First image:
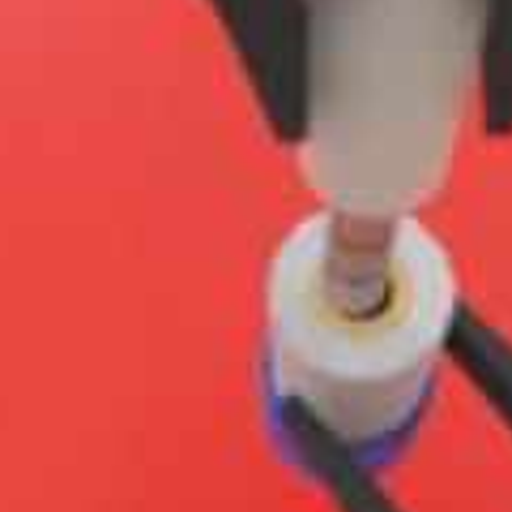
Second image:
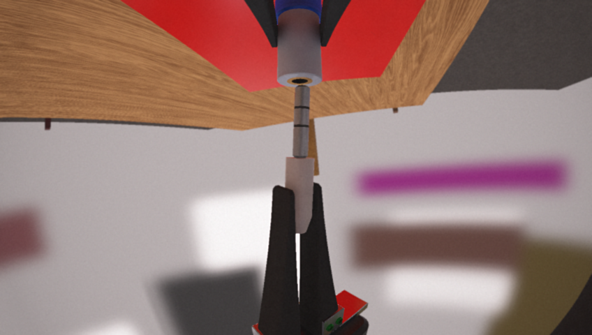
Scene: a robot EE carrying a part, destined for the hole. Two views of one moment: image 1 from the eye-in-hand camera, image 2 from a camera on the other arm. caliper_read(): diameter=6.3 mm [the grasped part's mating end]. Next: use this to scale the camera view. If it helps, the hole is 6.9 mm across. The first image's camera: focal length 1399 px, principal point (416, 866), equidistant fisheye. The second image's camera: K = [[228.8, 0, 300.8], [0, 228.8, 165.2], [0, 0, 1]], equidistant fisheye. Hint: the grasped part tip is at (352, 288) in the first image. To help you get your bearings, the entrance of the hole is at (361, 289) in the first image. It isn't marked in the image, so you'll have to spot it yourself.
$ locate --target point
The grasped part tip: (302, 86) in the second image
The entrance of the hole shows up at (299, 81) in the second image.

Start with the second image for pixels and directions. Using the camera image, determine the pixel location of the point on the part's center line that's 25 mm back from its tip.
(300, 145)
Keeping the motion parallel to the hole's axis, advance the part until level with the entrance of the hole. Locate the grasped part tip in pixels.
(302, 81)
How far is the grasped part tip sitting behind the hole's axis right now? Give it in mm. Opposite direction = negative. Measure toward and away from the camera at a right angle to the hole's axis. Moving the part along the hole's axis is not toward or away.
0.3
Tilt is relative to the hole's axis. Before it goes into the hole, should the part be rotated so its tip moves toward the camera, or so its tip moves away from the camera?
It should be rotated so its tip moves away from the camera.
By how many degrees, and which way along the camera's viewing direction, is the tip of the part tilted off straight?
2° toward the camera
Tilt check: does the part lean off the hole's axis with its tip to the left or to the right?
right
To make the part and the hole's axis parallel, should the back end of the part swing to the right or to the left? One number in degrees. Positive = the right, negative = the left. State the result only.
3
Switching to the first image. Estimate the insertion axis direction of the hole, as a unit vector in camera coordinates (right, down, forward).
[-0.09, -0.09, 0.99]
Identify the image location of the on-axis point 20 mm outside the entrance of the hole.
(373, 221)
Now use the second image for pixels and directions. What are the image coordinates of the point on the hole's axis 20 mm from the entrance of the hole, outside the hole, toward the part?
(300, 128)
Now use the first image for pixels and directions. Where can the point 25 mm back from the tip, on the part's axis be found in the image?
(369, 179)
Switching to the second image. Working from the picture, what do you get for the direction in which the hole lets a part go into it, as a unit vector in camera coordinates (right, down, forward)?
[-0.02, -1.00, -0.05]
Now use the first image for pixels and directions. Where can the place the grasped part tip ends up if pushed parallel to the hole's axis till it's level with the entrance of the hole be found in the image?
(351, 294)
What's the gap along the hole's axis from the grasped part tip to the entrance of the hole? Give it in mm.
2.2 mm
